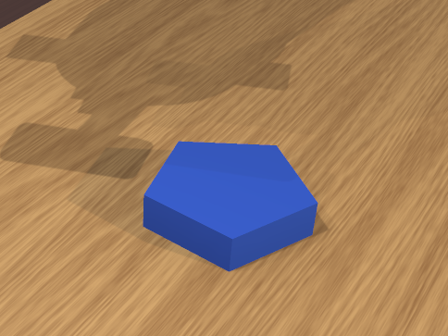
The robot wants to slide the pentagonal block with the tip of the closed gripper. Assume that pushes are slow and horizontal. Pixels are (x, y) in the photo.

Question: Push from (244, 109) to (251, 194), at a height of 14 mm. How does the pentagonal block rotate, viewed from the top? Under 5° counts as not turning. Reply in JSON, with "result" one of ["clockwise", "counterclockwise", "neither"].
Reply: {"result": "clockwise"}
